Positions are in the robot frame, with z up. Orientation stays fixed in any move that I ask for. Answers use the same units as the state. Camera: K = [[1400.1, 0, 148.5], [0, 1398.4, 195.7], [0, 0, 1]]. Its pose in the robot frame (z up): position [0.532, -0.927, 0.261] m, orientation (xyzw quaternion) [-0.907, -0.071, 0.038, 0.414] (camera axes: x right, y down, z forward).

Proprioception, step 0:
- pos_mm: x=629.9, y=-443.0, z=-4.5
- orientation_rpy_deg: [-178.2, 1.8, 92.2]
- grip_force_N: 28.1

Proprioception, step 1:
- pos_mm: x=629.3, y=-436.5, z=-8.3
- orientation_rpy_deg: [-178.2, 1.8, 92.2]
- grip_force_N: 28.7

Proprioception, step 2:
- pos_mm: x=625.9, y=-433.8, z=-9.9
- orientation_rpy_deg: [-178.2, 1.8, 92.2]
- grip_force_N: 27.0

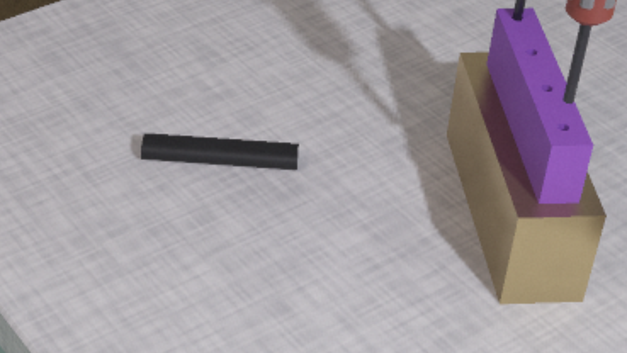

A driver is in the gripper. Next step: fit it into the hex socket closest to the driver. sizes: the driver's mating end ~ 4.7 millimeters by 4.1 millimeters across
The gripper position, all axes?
x=625.9, y=-433.8, z=-9.9
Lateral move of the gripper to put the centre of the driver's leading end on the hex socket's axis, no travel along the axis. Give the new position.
x=627.5, y=-427.2, z=-9.9
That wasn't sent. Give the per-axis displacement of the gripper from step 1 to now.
x=-3.4, y=2.7, z=-1.6
